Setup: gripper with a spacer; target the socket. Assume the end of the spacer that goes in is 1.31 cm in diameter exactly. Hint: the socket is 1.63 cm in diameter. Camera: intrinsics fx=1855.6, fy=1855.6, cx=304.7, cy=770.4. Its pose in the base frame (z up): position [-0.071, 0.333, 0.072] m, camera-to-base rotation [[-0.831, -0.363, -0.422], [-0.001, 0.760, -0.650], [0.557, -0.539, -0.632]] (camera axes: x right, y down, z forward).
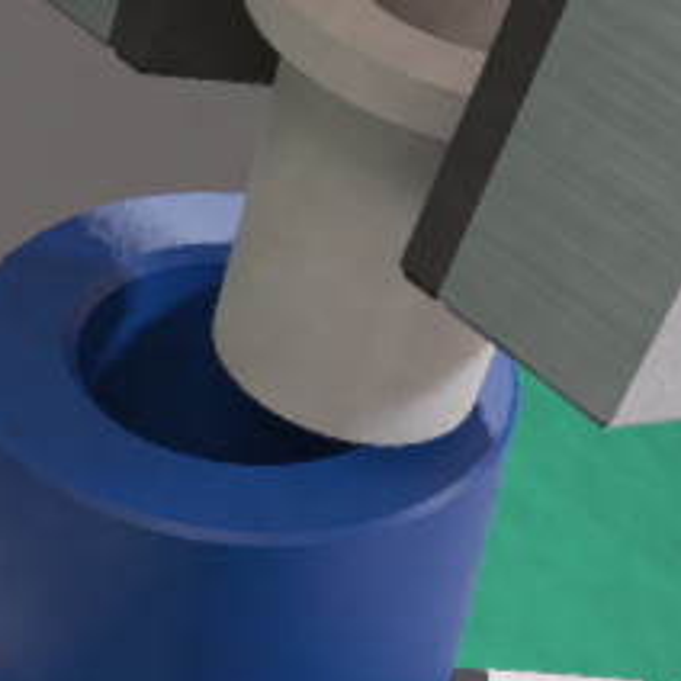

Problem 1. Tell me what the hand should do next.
Tilt the spacer's tail end 8 degrees to the left, pivoting on its leading end. Shift the spacer 5.0 mm to the left and 1.5 mm away from the viewer. Then push it straight in.
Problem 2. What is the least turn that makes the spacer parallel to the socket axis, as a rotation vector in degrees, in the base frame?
[-1, 8, 1]
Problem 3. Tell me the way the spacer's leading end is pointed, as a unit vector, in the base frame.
[-0.34, 0.02, -0.94]
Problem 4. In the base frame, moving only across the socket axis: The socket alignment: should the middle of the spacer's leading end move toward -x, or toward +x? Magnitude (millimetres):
+x, 4.3 mm
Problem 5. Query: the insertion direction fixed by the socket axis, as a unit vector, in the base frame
[-0.46, 0.00, -0.89]
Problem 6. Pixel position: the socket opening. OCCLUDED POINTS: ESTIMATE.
(243, 347)
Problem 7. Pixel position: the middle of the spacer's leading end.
(346, 355)
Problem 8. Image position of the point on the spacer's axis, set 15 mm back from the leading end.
(438, 67)
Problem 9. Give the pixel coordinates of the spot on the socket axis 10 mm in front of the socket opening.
(262, 165)
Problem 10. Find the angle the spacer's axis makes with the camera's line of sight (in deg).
56 degrees
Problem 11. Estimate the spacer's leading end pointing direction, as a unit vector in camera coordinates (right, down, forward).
[-0.24, 0.65, 0.72]
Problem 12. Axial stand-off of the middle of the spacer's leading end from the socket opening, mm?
1.5 mm
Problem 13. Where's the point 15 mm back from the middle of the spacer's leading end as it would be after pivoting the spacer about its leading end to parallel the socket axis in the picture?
(391, 63)
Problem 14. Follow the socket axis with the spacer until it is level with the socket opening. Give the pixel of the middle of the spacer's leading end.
(342, 380)
